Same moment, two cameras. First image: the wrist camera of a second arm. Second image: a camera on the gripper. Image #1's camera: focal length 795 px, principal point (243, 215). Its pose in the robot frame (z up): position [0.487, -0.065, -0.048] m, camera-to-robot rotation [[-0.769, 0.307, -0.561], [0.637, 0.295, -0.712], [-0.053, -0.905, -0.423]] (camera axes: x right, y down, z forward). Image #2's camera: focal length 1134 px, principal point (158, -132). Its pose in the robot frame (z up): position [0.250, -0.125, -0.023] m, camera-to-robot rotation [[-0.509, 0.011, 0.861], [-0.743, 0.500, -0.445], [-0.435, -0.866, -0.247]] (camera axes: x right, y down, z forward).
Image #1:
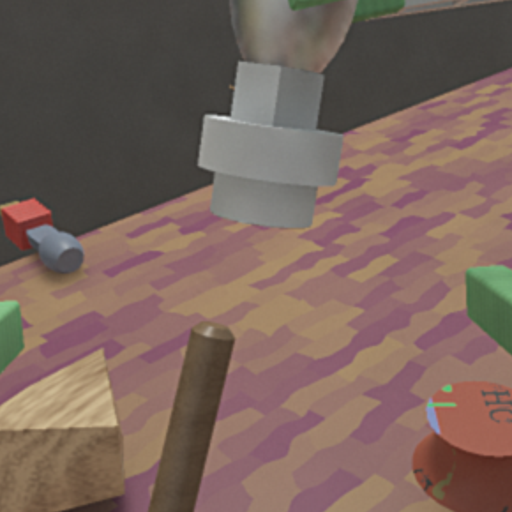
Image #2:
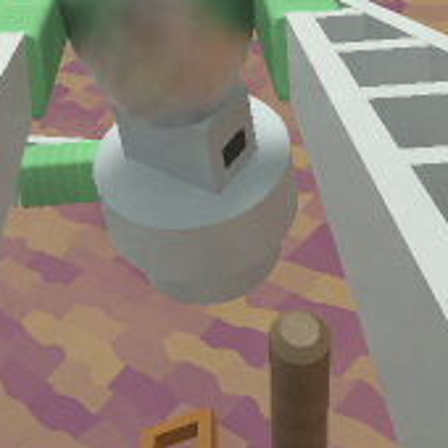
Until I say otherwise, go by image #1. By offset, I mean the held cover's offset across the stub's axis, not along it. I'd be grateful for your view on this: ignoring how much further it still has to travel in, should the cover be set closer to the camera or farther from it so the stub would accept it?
farther
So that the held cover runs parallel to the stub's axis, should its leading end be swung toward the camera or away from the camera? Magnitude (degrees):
Toward, 7 deg
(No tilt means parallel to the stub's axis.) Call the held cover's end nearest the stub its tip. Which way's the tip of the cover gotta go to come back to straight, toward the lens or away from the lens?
Toward
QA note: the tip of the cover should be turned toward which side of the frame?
Left
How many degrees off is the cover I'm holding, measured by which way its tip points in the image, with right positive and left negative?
5°
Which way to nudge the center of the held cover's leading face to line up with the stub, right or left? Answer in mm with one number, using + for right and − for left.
-4.1
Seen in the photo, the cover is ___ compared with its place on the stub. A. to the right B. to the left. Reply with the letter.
A
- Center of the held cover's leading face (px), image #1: (260, 218)
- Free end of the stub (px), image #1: (215, 325)
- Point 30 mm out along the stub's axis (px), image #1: (246, 194)
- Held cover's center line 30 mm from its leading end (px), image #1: (282, 71)
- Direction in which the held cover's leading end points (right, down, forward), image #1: [-0.14, 0.98, 0.15]
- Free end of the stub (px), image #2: (299, 329)
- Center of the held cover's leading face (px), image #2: (211, 248)
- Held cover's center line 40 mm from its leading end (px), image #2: (165, 36)
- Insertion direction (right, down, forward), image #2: [0.07, 0.83, 0.56]
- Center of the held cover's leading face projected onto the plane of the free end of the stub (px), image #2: (217, 350)
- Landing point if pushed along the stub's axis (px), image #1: (231, 340)
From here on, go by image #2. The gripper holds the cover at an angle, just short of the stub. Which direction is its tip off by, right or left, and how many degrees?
Right, 7 degrees
